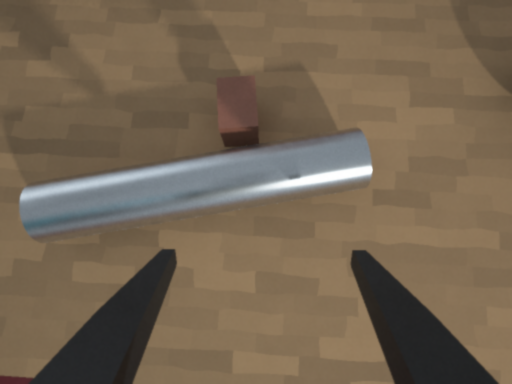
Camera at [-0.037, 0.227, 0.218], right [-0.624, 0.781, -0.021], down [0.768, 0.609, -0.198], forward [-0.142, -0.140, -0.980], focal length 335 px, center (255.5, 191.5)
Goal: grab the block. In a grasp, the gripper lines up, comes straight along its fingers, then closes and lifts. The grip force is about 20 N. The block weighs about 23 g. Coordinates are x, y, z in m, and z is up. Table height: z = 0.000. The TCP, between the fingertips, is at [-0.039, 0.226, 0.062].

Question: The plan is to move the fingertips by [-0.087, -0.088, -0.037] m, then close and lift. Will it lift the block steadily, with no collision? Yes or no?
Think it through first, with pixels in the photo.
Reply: Open fingertips: [178, 61] and [303, 60]
Their height above the table: 0.025 m
Way in: clear.
Between the pads: nothing. They close 0.003 m to the side of it.
Answer: No
